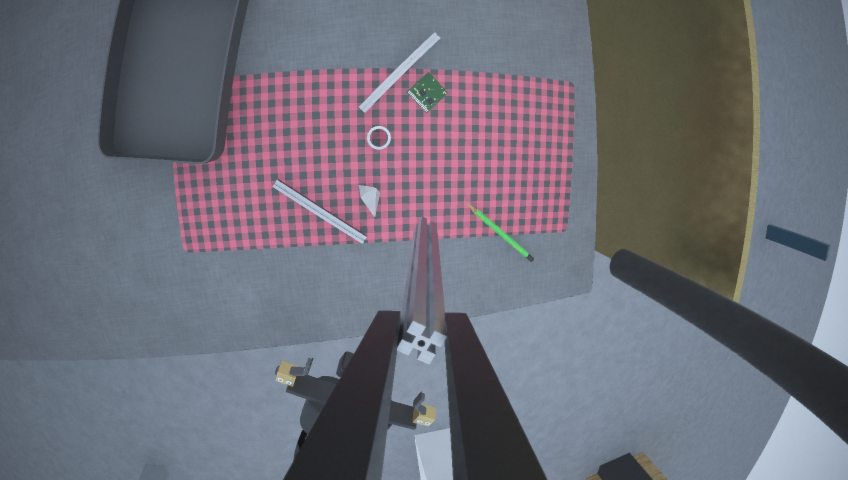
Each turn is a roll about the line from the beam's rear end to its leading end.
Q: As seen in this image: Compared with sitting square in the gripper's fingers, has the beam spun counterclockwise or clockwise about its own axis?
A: clockwise
